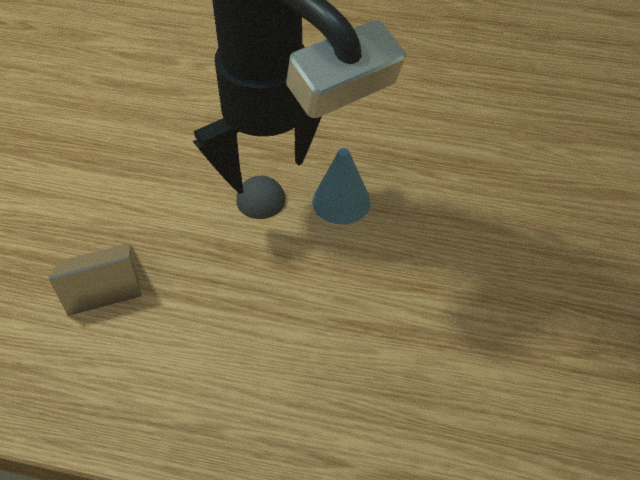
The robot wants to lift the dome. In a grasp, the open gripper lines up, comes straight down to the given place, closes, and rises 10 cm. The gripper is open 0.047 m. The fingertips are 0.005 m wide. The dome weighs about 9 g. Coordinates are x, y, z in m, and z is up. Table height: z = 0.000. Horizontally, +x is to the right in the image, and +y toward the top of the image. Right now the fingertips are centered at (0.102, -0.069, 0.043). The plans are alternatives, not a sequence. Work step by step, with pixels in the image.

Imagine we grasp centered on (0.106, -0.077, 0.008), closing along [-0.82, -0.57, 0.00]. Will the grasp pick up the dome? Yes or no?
Open fingertips: (250, 230) and (302, 203)
Their height above the table: 0.008 m
Way in: clear.
Between the pads: nothing. They close 0.007 m to the side of it.
Answer: No

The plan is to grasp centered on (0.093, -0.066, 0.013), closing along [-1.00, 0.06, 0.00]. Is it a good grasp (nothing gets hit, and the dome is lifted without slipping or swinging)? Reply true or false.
Open fingertips: (228, 199) and (290, 202)
Their height above the table: 0.013 m
Way in: clear.
The fingers overlap it by 0.003 m from their tips.
They meet a corner or a slope.
That's too steep for friction to hold.
Answer: false
